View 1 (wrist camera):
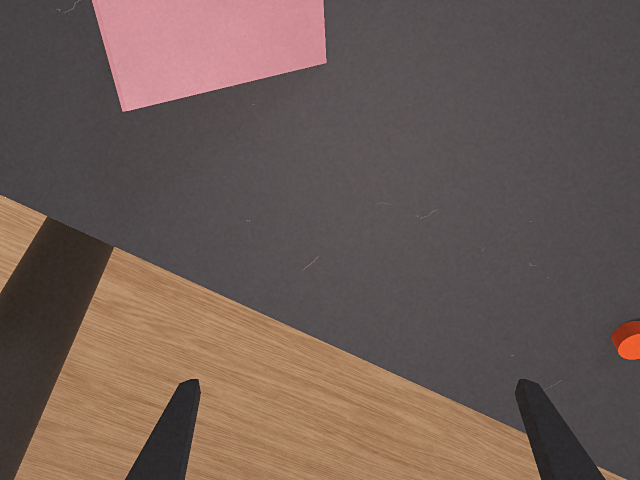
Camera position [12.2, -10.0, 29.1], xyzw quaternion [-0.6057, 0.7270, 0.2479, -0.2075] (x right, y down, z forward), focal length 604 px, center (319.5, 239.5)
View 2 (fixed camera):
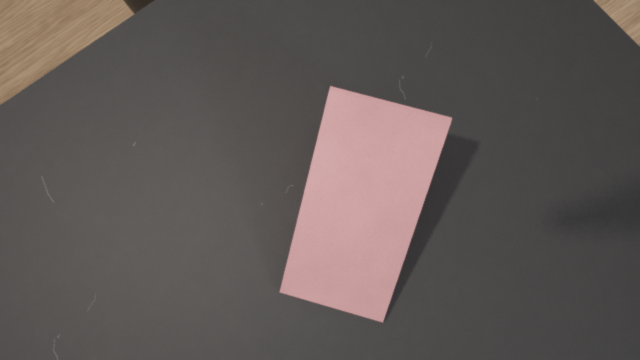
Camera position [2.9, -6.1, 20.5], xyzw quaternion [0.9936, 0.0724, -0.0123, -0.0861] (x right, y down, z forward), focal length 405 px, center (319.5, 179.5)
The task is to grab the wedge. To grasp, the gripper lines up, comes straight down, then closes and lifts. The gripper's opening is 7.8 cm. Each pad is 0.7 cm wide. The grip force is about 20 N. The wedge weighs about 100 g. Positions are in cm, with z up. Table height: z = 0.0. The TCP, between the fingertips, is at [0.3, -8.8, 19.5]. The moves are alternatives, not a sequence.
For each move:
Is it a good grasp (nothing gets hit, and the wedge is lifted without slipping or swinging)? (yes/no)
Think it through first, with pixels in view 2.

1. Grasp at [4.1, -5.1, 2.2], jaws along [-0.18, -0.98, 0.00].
Open fingertips: [325, 319] and [380, 152]
Their height above the table: 2.2 cm
Way in: a finger hits the wedge at [381, 136].
Answer: no

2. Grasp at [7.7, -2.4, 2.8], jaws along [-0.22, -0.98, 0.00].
Open fingertips: [417, 267] and [472, 103]
Their height above the table: 2.8 cm
Way in: clear.
Between the pads: nothing. They close 0.3 cm to the side of it.
Answer: no
